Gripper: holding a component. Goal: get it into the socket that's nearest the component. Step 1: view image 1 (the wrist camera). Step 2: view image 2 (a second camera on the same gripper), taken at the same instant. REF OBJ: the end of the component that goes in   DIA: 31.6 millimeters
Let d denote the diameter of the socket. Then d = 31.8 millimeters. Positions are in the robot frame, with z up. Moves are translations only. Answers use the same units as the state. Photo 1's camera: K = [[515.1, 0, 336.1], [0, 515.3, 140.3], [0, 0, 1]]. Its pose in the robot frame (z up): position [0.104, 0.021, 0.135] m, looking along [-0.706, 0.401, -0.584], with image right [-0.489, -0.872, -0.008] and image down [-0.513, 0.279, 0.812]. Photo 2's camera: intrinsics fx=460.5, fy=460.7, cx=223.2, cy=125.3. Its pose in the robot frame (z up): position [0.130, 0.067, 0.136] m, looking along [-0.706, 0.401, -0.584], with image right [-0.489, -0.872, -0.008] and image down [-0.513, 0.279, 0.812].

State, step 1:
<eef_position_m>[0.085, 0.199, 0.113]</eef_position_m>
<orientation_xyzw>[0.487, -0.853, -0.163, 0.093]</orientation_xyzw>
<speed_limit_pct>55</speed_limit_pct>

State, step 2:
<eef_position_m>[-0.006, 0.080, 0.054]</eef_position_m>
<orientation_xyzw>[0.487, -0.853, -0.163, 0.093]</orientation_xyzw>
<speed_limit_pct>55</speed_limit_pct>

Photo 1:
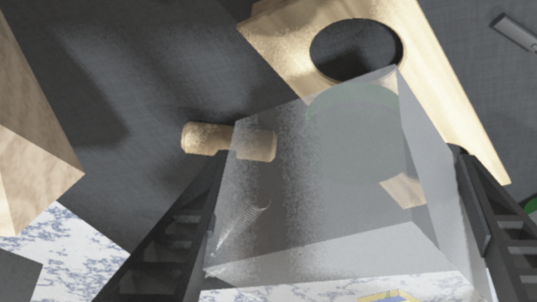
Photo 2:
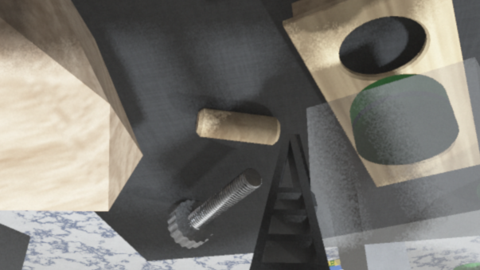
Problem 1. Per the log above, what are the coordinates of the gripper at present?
[-0.006, 0.080, 0.054]
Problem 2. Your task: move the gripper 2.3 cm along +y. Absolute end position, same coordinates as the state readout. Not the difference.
[-0.006, 0.103, 0.054]
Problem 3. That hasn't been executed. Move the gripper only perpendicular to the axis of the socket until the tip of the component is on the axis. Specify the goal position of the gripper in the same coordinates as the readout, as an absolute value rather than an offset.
[-0.006, 0.080, 0.054]
